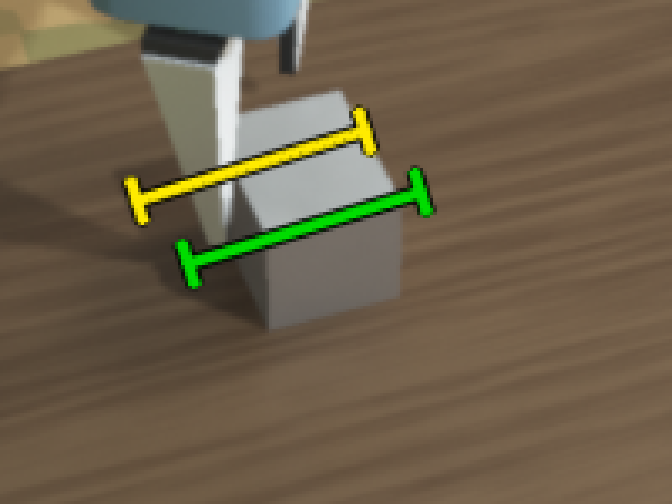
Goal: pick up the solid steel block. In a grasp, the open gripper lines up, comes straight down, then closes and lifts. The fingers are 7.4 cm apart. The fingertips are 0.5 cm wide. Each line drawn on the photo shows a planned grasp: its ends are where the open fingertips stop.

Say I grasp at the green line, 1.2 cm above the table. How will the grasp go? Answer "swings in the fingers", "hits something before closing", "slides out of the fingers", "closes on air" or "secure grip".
secure grip
